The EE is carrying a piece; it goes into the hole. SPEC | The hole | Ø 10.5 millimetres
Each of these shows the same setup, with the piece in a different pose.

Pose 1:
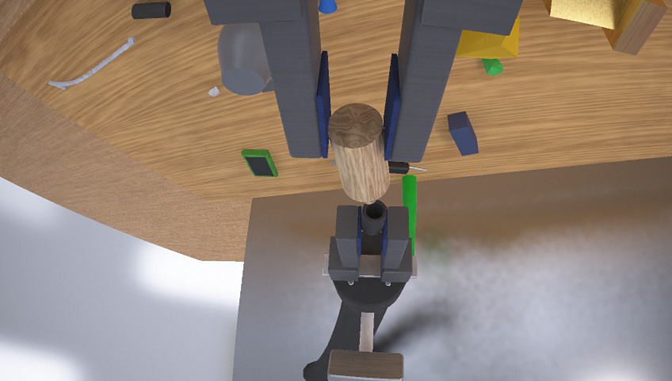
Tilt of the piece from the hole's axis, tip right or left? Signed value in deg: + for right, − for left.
+7.8

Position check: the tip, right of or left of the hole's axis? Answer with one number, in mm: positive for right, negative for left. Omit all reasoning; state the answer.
-4.5

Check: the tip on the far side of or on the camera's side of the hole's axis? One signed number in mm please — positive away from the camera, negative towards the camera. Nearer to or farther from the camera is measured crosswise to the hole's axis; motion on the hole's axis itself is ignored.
+2.3
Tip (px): [369, 196]
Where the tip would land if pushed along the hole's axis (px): [367, 205]

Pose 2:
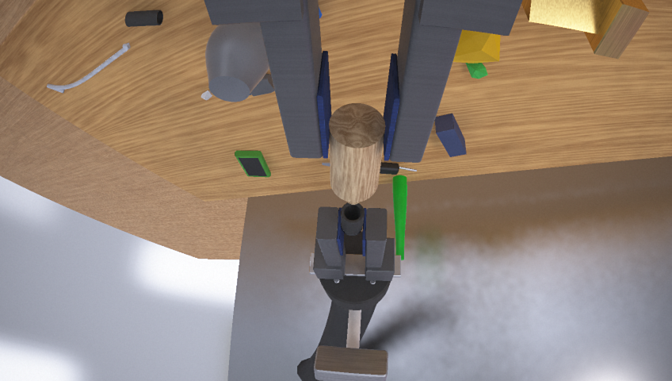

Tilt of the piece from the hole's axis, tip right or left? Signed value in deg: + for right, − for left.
-0.2

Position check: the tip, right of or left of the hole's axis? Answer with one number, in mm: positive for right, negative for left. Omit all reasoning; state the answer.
0.0

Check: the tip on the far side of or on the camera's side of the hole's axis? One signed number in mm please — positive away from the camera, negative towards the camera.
0.0
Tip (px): [353, 197]
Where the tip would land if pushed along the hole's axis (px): [352, 212]

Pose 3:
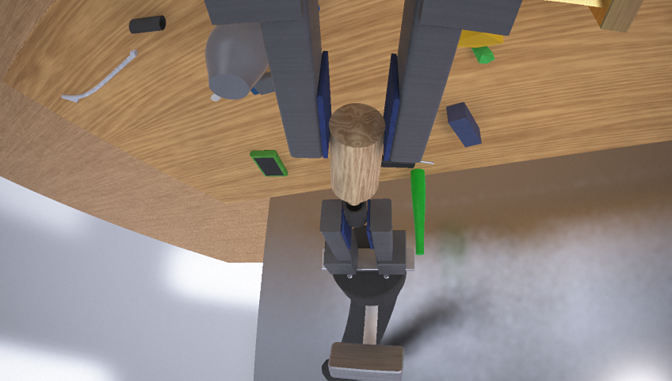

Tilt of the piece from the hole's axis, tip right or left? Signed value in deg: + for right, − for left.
-4.9

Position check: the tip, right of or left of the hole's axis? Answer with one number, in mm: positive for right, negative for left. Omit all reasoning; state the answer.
+0.2

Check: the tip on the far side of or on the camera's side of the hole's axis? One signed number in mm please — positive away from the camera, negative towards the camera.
-4.0
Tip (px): [353, 198]
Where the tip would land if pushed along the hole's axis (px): [355, 208]

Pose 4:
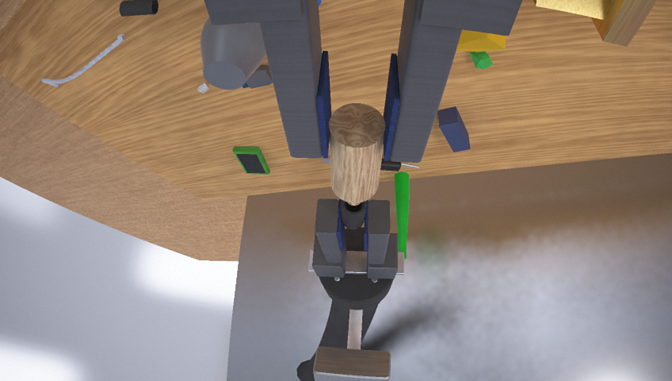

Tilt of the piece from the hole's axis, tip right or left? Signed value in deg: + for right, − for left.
0.0

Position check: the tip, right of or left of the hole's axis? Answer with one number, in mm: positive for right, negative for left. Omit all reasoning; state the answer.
0.0

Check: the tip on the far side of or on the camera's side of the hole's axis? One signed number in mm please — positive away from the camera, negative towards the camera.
0.0
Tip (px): [353, 198]
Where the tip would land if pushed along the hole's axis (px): [353, 203]

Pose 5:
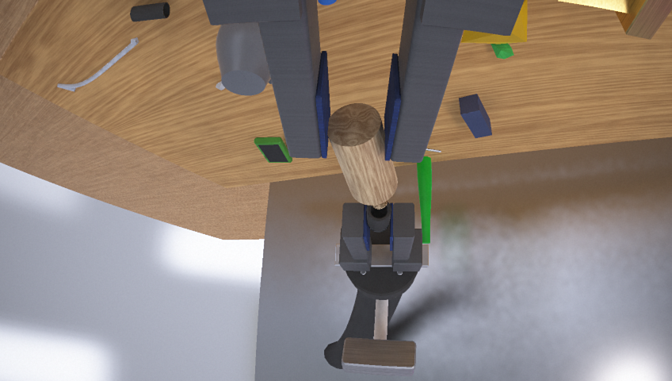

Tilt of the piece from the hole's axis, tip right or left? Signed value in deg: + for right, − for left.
+10.1

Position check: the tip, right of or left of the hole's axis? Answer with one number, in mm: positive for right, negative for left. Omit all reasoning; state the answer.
0.0

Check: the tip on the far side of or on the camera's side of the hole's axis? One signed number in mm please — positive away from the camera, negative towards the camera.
0.0
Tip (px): [379, 201]
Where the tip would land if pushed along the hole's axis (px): [379, 209]

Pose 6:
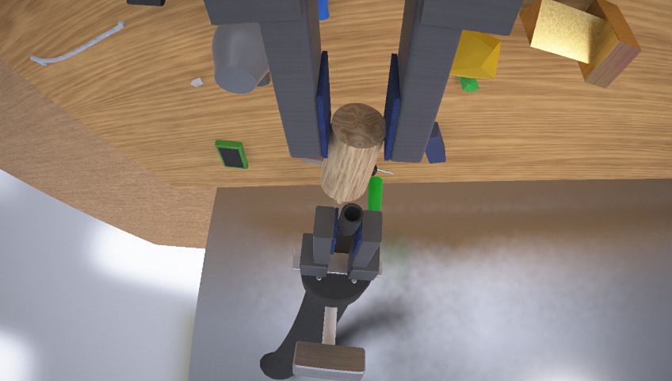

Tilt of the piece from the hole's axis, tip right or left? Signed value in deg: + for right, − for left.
0.0

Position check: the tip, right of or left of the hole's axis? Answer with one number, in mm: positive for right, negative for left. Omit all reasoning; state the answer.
-10.9

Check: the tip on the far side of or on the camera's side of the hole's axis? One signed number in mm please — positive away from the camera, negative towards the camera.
-4.5
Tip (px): [339, 196]
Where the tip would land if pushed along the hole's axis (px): [334, 213]

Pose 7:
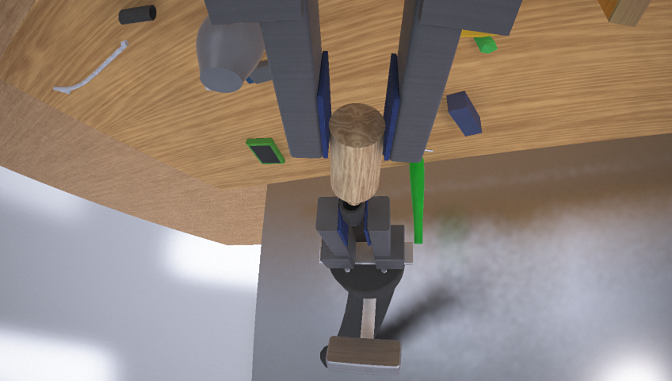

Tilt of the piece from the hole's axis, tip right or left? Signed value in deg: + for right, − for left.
-5.1

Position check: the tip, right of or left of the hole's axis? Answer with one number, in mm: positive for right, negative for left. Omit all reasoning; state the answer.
+1.9

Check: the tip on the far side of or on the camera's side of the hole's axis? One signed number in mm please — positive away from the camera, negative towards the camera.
-1.3
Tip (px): [353, 198]
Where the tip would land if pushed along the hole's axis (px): [354, 203]
